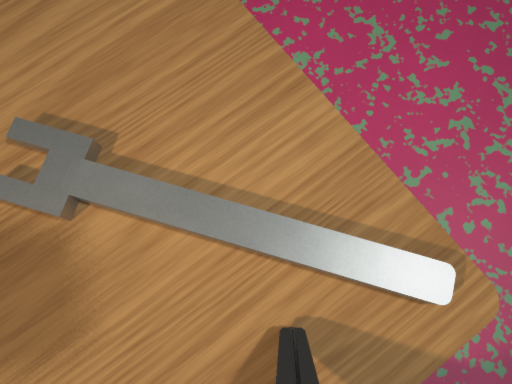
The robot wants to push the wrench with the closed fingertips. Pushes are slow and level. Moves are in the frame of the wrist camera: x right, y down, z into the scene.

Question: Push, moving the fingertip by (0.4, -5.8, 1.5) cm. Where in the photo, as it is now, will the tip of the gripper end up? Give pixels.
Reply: (298, 169)

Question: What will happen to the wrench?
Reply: It slides, and turns counterclockwise by about 25° (seen from above).

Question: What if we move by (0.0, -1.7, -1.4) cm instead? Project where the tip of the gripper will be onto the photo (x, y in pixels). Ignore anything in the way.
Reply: (296, 294)
